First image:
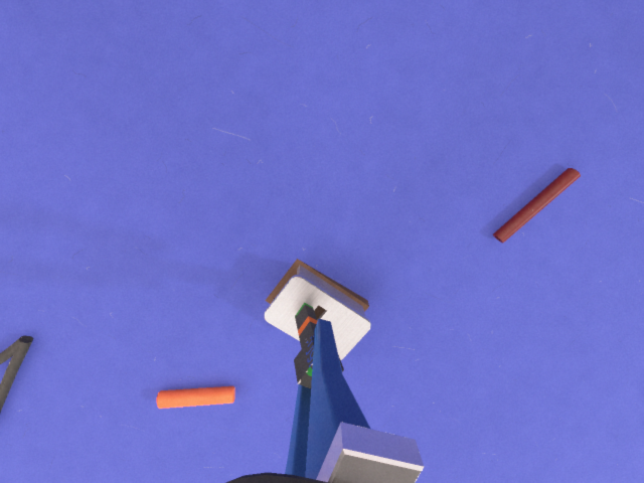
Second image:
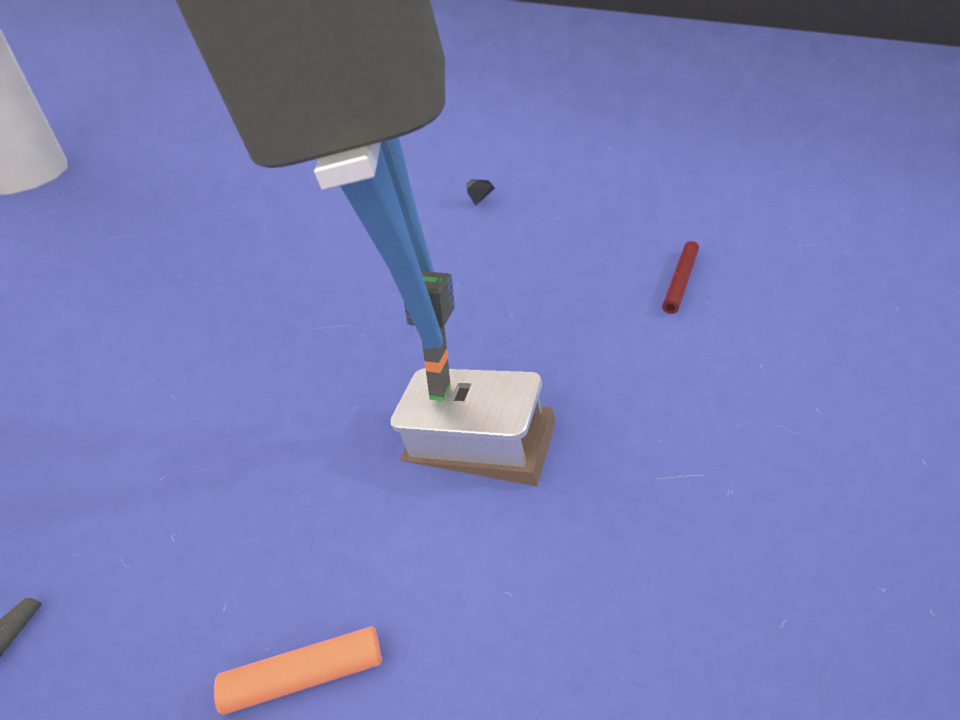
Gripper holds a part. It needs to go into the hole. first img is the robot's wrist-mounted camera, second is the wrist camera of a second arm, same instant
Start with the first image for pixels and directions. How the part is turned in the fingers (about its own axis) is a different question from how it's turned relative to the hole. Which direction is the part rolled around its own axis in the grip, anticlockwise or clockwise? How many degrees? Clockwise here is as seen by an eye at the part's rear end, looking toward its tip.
Clockwise, 17.9°

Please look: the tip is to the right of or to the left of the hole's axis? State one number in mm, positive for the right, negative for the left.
-8.1

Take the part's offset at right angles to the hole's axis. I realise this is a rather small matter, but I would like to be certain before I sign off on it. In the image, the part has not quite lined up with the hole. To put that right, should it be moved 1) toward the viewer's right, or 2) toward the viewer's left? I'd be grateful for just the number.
1
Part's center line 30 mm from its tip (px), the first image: (312, 343)

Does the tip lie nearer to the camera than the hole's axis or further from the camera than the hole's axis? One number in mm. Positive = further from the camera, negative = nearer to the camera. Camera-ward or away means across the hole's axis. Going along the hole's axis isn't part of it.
-2.7

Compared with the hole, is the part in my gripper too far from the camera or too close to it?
It's too close to the camera.
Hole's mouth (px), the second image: (460, 391)
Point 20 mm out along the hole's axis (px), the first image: (318, 335)
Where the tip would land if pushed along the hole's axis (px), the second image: (441, 395)
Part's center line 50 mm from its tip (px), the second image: (428, 288)
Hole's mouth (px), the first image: (317, 314)
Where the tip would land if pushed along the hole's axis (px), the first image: (303, 310)
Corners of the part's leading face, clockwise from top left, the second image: (437, 384), (450, 386), (443, 401), (429, 399)

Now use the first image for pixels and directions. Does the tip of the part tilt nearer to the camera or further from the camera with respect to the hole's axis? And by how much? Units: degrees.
Further, 1.0°

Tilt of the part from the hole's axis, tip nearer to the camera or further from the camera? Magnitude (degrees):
Further, 1.0°
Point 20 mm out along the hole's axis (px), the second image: (449, 355)
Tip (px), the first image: (303, 311)
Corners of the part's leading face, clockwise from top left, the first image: (304, 302), (312, 306), (303, 320), (294, 316)

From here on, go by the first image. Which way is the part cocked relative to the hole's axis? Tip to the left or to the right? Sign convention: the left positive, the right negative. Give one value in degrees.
+9.7

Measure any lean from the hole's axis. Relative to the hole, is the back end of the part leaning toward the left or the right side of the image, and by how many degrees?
Toward the right side, 9.7 degrees
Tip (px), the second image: (440, 392)

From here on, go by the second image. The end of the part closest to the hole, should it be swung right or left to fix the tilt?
It should be swung right.

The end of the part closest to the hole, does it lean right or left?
It leans left.
